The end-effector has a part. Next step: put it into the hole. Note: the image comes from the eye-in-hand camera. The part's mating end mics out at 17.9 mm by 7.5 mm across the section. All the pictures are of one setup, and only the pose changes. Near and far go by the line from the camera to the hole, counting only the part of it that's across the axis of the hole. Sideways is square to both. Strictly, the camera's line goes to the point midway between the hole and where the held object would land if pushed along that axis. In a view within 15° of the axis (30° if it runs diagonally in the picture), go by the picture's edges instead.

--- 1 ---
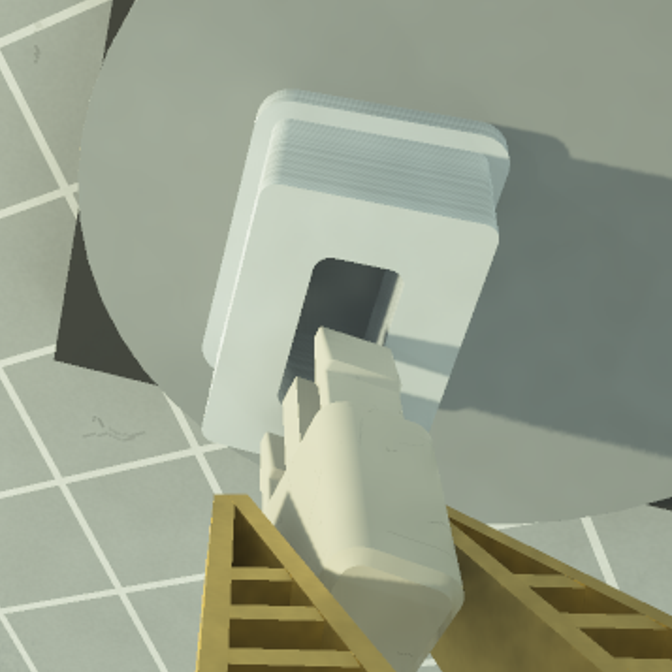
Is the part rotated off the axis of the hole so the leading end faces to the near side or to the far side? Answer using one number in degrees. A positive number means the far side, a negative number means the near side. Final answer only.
0
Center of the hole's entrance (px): (338, 342)
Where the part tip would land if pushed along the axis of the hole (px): (324, 390)

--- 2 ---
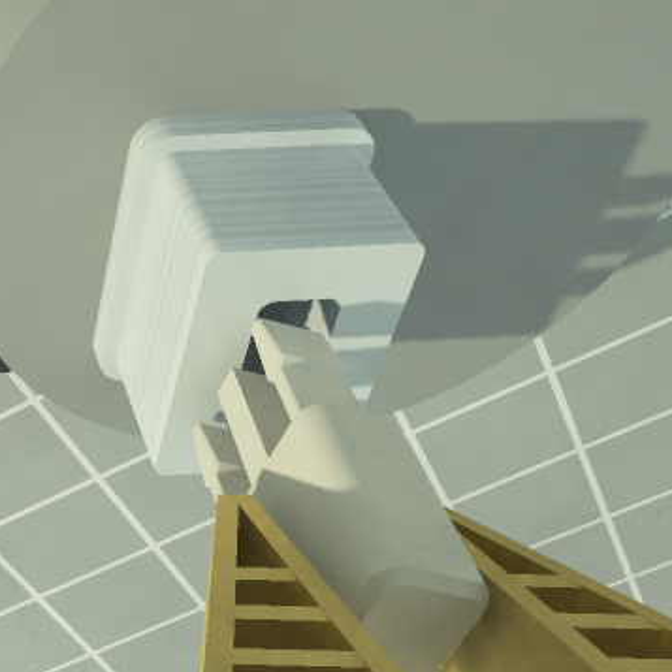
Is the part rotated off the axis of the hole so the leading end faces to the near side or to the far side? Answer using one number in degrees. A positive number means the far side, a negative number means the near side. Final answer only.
10
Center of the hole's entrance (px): (280, 367)
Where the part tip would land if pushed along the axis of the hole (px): (251, 376)

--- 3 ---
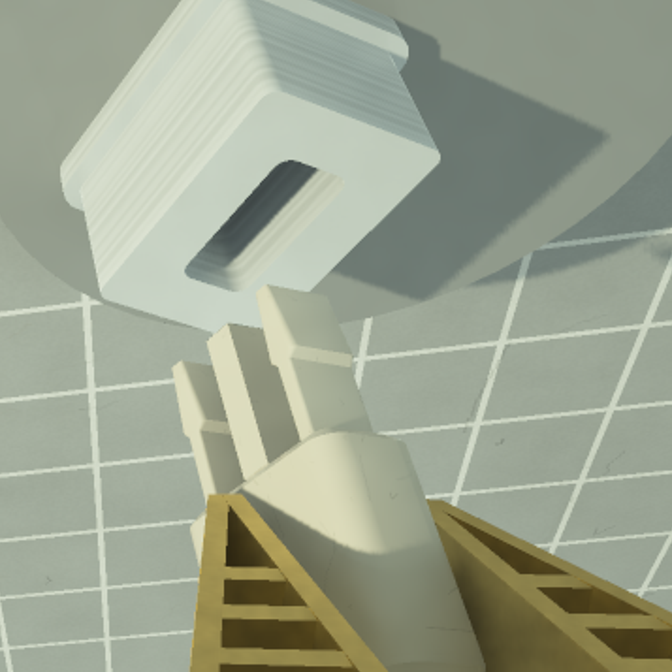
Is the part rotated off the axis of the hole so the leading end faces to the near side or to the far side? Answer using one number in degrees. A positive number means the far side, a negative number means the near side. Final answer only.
-9
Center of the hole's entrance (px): (261, 229)
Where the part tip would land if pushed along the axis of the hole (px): (214, 228)

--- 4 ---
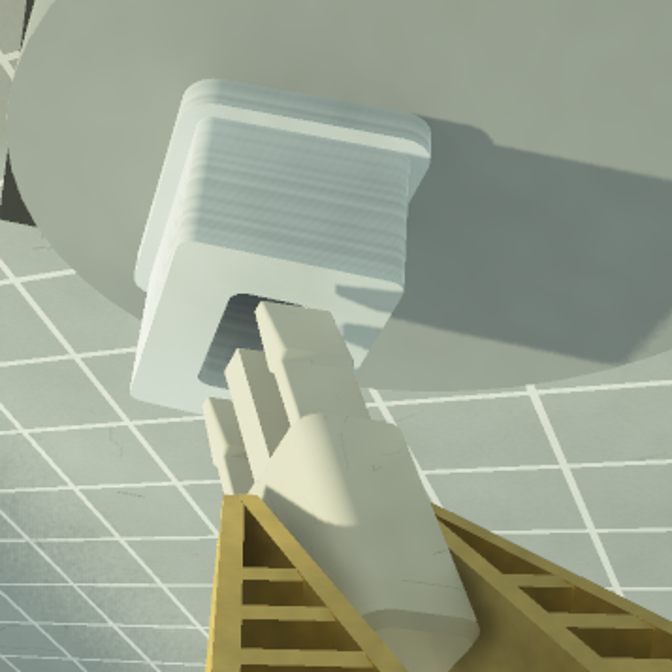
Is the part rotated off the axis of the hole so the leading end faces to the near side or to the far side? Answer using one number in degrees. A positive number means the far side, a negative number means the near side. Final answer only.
11
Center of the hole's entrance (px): (252, 347)
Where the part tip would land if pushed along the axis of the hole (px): (269, 318)

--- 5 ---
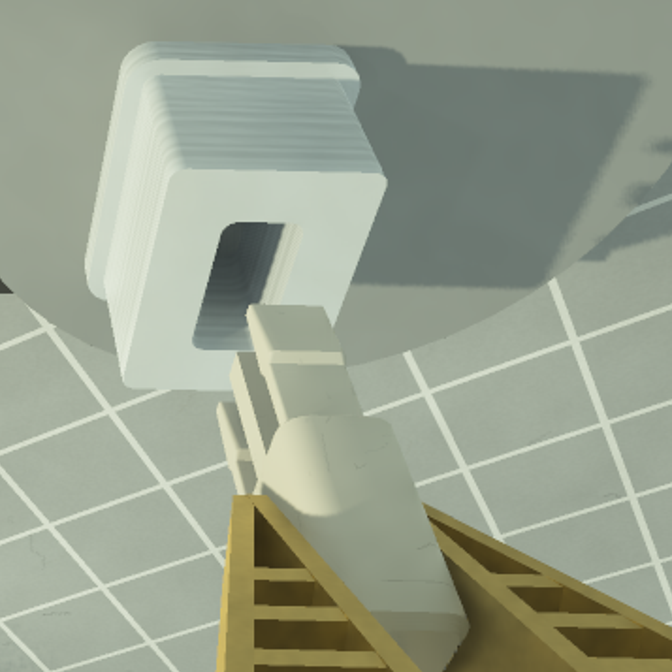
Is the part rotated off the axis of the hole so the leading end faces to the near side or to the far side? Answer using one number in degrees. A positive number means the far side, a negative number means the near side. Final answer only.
0
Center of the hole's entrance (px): (245, 289)
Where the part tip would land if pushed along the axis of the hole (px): (245, 289)
